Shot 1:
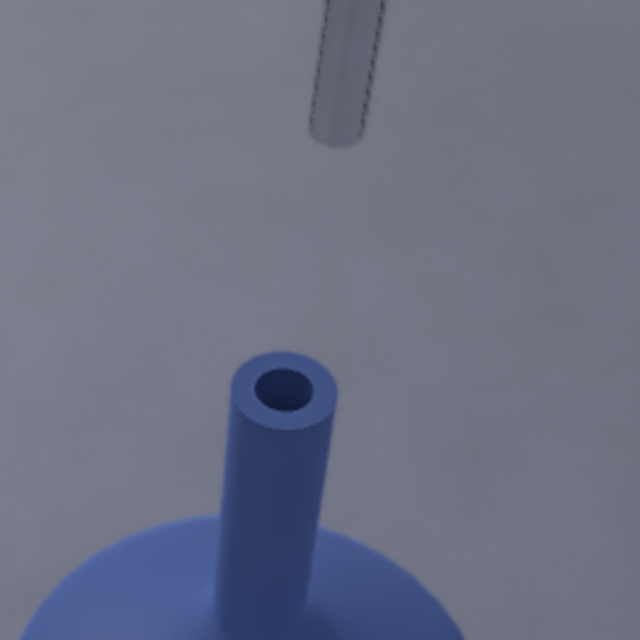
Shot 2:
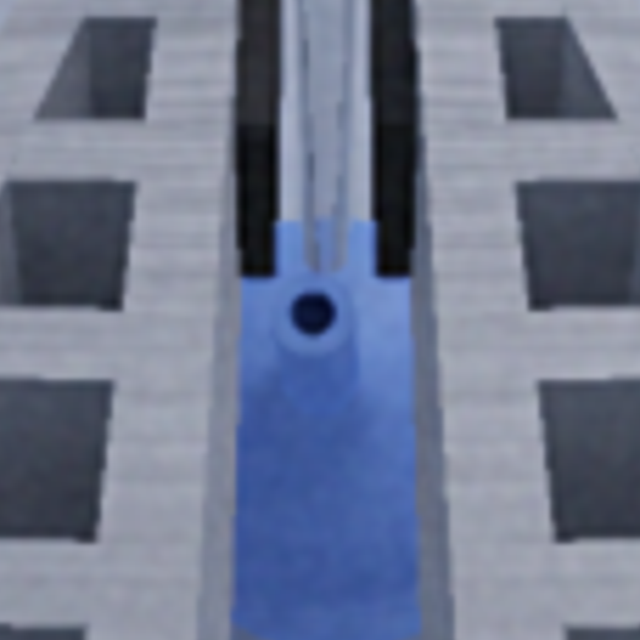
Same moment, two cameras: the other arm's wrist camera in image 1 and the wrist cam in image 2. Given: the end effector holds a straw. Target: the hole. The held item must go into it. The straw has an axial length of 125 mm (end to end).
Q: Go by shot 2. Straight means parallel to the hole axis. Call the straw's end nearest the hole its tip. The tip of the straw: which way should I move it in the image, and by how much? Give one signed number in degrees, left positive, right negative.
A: -2°
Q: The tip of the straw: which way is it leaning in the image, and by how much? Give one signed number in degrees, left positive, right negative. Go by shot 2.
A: 2°
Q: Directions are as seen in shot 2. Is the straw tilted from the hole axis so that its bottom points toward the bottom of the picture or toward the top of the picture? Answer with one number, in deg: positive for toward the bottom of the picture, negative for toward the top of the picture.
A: -1
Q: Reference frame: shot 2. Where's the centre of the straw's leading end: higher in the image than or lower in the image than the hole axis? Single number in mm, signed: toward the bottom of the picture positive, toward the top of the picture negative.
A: 1
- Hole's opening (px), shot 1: (284, 389)
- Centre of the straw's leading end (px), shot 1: (335, 129)
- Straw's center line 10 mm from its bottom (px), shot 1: (353, 15)
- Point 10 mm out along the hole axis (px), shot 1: (294, 305)
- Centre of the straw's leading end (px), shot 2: (325, 253)
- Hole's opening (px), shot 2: (313, 313)
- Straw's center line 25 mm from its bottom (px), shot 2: (325, 174)
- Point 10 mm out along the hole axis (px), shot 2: (309, 288)
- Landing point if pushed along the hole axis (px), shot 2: (332, 322)
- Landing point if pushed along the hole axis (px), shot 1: (303, 376)
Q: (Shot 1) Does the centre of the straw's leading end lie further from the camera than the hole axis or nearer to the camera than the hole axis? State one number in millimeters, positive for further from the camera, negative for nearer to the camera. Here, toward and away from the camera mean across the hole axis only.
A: 2
